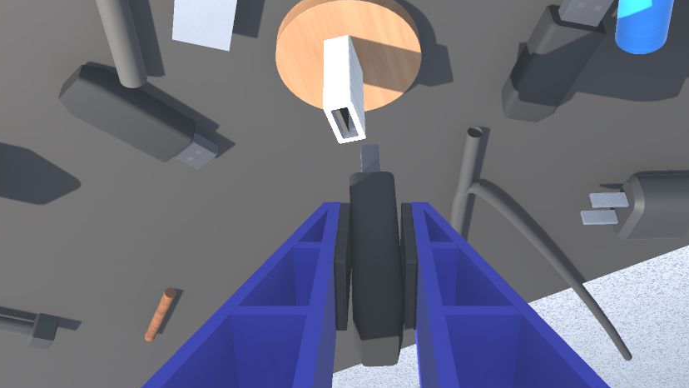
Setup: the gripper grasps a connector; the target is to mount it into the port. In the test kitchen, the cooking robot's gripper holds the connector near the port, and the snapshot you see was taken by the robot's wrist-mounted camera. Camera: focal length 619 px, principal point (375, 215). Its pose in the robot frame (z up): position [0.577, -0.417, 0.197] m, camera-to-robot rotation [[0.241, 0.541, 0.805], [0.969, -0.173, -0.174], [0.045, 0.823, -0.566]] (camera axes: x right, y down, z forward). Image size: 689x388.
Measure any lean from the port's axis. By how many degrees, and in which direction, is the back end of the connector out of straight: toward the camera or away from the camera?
5°, toward the camera

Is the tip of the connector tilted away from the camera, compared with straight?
Yes

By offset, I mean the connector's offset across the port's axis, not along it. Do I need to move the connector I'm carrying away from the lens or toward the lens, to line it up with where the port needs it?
I need to move it away from the lens.

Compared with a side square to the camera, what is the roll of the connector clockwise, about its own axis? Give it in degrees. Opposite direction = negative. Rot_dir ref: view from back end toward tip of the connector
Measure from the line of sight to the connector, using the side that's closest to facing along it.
+2

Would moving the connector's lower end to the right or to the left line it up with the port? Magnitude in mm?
6.2 mm left

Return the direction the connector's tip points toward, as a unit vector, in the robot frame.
[0.09, -0.02, -1.00]

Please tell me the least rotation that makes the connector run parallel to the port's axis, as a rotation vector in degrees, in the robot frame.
[1, 5, 0]

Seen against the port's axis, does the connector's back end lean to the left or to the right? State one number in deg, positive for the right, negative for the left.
0

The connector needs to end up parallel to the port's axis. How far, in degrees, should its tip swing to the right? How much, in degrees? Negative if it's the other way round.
0

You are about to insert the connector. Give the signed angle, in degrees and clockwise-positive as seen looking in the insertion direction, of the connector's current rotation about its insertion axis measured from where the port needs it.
+14°

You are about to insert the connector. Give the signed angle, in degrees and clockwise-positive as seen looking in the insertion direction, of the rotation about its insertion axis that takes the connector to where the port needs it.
-14°

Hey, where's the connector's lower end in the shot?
(369, 161)

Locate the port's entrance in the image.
(345, 123)

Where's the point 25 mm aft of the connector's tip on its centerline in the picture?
(374, 240)

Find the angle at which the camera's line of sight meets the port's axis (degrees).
47

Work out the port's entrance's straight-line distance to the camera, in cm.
17.9 cm

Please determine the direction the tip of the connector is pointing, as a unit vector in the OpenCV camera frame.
[-0.04, -0.77, 0.64]

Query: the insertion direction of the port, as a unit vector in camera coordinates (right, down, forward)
[-0.04, -0.82, 0.57]

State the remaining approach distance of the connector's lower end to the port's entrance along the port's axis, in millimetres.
22.3 mm

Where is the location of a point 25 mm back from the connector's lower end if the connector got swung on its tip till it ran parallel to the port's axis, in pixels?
(374, 245)

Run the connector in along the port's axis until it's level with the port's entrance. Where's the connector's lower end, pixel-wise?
(366, 97)
